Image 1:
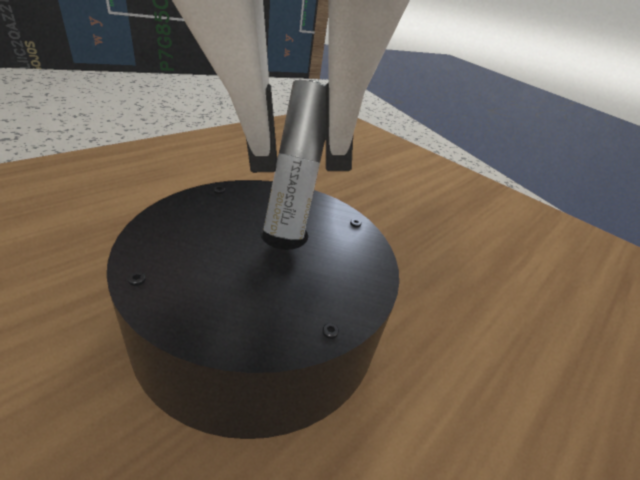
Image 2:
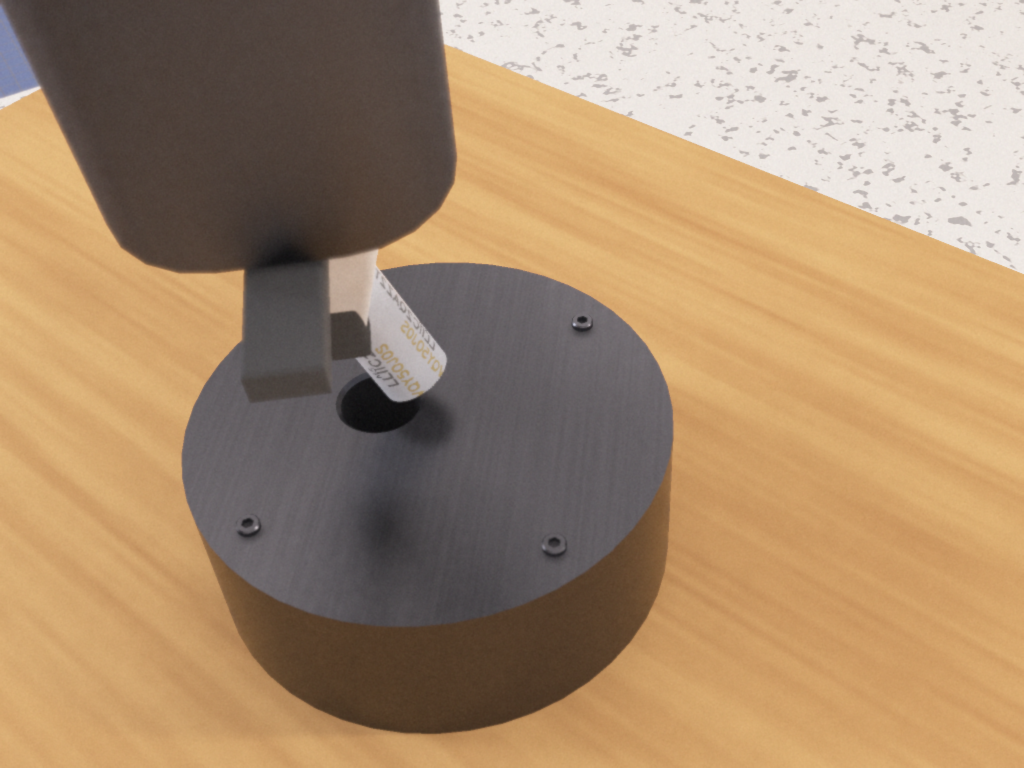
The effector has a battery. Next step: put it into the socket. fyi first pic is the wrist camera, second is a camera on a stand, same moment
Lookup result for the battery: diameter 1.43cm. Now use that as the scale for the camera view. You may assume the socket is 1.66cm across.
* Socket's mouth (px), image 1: [284, 234]
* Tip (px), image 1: [283, 234]
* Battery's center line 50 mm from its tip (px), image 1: [314, 86]
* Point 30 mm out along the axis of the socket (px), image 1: [292, 162]
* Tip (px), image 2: [417, 375]
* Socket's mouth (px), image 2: [380, 400]
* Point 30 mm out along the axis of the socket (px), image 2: [358, 289]
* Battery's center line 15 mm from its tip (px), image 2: [375, 324]
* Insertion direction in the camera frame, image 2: [0.06, 0.70, 0.71]
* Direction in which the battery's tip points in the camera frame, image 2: [0.49, 0.65, 0.58]
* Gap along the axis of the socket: 6.2 mm
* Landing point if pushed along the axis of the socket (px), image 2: [420, 397]
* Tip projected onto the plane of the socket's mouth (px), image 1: [281, 247]
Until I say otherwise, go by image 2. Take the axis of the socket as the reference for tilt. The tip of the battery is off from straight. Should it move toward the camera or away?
away
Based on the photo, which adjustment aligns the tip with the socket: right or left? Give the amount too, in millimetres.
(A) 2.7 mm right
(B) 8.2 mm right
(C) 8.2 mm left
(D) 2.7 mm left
C
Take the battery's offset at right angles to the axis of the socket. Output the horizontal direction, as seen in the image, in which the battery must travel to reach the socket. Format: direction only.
left
